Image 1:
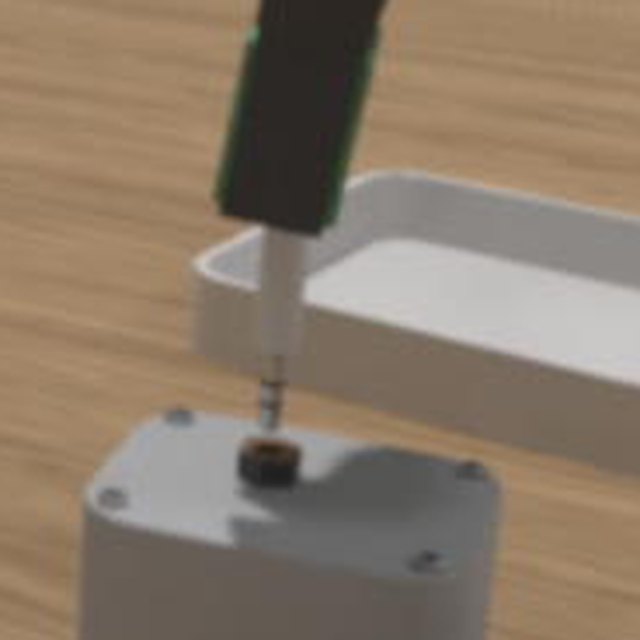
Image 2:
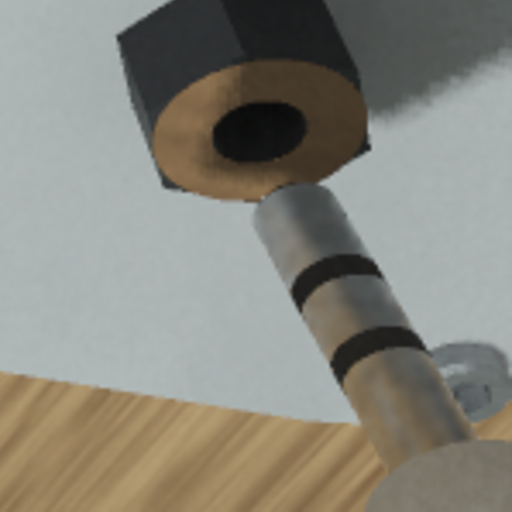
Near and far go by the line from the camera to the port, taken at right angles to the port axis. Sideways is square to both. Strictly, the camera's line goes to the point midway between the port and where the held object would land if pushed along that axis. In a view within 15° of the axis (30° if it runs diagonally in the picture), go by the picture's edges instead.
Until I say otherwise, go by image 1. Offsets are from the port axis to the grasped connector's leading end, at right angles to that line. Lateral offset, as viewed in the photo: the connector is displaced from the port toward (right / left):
Left

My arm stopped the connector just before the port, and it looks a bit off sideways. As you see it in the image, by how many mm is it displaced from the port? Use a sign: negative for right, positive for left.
+0.6 mm

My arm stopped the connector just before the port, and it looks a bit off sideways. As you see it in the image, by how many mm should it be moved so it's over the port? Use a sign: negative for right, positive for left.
-0.6 mm

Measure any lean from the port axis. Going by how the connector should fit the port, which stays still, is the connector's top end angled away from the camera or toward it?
The top end is angled 6 degrees toward the camera.

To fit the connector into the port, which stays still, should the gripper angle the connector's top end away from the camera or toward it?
Angle the top end 6 degrees away from the camera.
